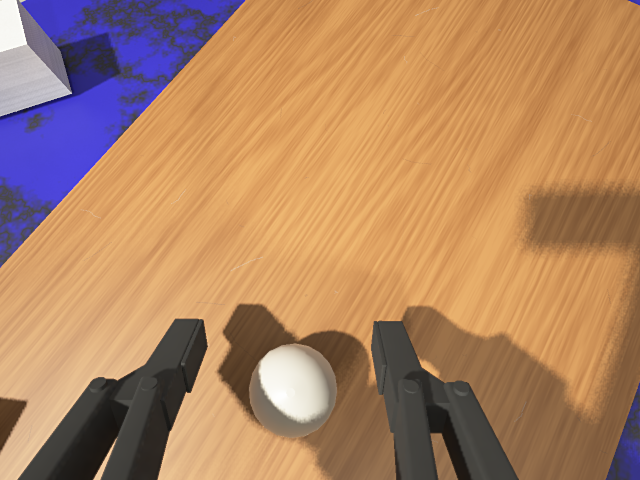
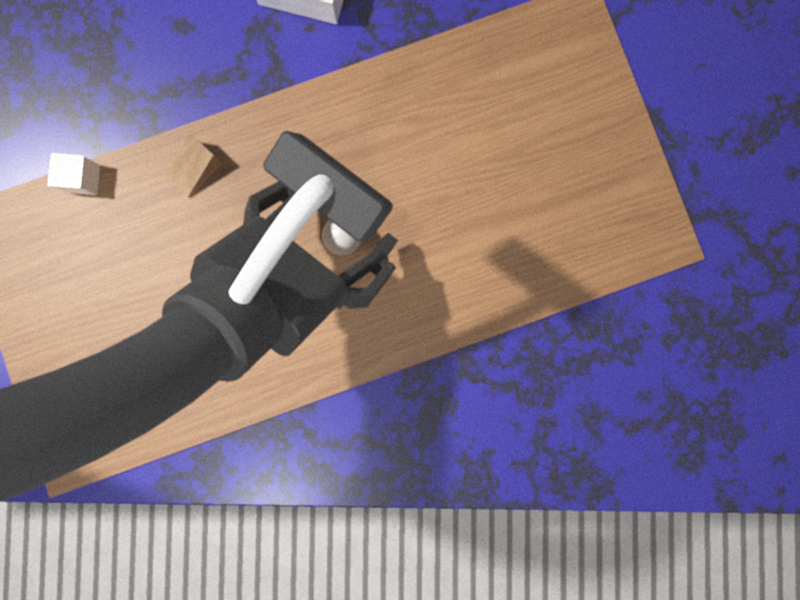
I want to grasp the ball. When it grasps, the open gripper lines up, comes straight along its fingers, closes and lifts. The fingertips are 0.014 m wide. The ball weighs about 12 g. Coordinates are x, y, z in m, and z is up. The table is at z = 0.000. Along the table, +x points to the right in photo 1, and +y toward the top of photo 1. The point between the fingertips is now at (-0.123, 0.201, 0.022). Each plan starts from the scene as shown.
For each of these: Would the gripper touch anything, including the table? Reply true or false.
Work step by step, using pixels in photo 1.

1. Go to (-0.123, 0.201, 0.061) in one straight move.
Path of the gripper's tip: (289, 333) to (280, 325)
Height above the table: 0.022 m to 0.061 m
Nothing is in the way.
Answer: false

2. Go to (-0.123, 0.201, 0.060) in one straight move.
Path of the gripper's tip: (289, 333) to (280, 325)
Height above the table: 0.022 m to 0.060 m
Nothing is in the way.
Answer: false
